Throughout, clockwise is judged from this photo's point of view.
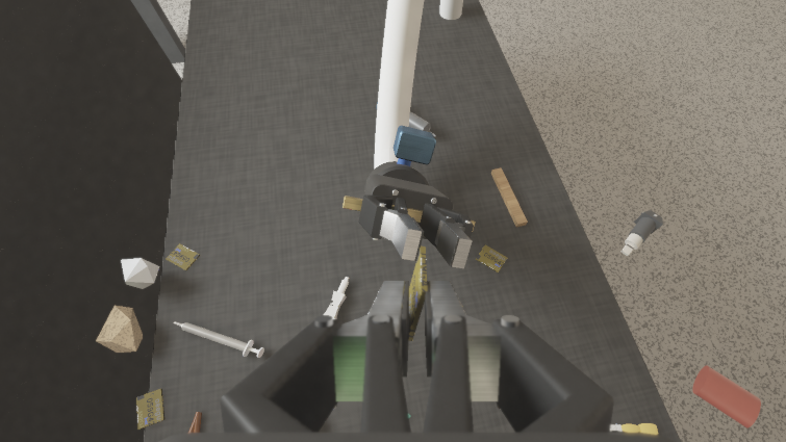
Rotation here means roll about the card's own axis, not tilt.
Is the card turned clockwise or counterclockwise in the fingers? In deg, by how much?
clockwise, 13°
